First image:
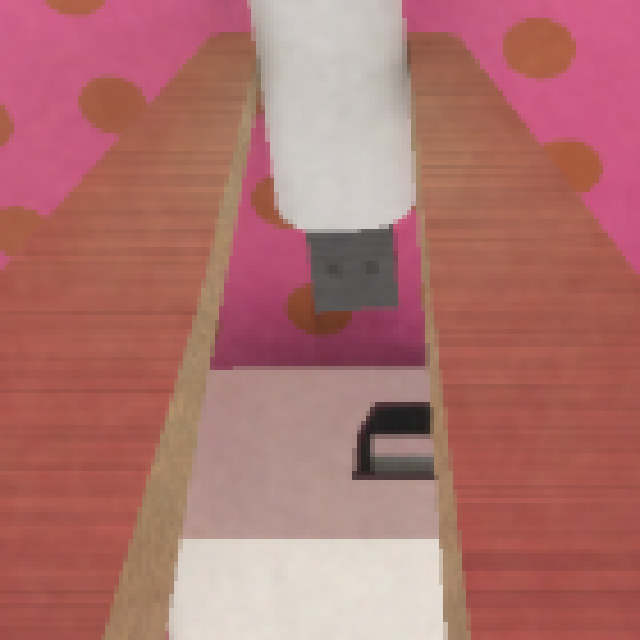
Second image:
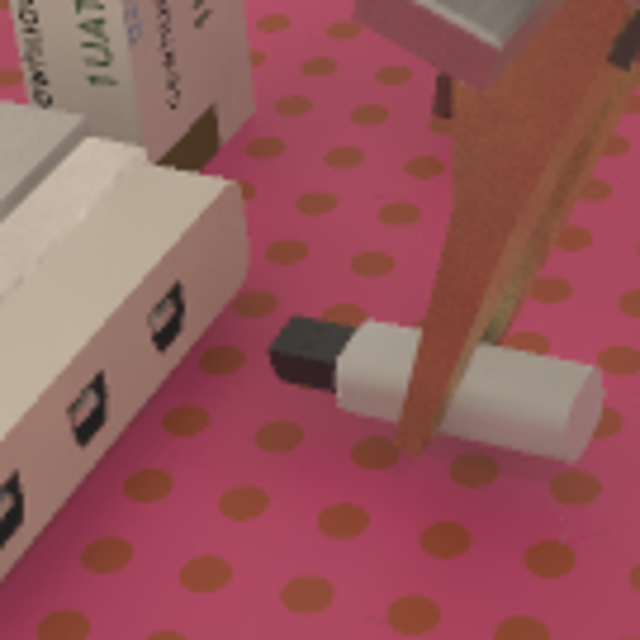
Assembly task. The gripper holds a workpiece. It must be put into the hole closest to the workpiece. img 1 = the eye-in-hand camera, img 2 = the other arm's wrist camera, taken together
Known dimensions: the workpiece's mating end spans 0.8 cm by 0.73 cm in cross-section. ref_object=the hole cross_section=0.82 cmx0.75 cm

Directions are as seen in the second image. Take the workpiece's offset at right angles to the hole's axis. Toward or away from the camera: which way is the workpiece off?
Away from the camera
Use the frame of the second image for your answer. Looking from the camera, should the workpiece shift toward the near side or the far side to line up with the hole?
Near side
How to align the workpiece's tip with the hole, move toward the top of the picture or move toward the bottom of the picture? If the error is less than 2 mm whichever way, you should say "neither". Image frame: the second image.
neither
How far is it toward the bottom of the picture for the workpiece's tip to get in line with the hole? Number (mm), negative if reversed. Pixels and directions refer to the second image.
0
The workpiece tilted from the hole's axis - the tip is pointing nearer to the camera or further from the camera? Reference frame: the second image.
further
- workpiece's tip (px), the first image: (357, 280)
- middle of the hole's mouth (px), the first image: (403, 440)
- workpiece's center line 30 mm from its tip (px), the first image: (330, 40)
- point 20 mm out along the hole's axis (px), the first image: (382, 284)
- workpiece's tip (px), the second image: (283, 350)
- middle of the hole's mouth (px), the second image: (168, 319)
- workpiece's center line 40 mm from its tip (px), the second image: (535, 404)
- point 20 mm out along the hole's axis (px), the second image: (288, 348)
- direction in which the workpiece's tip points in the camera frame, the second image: [-0.87, -0.22, 0.44]
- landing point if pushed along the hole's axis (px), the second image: (180, 325)
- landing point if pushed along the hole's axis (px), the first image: (376, 413)
